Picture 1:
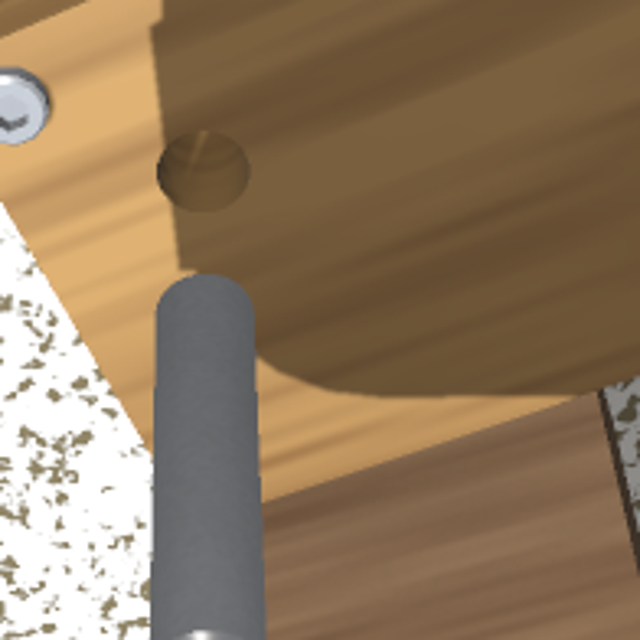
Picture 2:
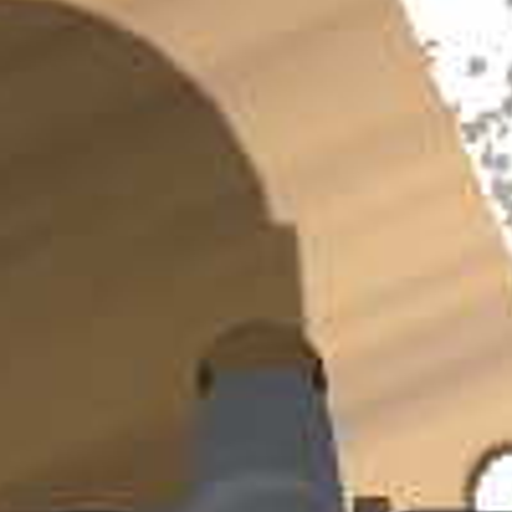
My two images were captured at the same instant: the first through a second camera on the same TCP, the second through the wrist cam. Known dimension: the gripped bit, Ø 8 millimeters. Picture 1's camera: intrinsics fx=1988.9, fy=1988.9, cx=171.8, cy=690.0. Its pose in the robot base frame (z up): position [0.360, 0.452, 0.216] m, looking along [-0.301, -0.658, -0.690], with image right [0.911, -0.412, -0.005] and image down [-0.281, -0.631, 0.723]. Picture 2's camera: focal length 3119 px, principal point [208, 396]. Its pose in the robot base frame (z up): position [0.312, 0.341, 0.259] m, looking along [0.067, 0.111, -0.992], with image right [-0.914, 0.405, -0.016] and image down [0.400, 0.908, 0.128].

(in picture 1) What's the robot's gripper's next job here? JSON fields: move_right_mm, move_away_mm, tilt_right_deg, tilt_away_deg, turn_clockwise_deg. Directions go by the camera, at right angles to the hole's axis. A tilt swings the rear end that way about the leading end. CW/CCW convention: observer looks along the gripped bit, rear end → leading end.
{"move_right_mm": 0.0, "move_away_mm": 0.0, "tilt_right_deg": 0, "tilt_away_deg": 0, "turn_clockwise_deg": 0}
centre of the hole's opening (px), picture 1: [203, 172]
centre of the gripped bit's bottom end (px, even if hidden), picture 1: [204, 309]
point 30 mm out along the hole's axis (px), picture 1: [205, 380]
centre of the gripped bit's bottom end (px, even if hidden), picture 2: [261, 429]
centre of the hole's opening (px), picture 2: [261, 385]
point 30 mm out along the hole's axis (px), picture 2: [262, 453]
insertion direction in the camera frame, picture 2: [0.02, -0.13, 0.99]
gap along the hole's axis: 20.6 mm
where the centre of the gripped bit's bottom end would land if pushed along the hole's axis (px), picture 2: [261, 385]
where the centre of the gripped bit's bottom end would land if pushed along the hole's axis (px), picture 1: [203, 172]
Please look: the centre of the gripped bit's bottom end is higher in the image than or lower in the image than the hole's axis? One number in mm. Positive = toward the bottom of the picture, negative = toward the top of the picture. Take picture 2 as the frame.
0.0
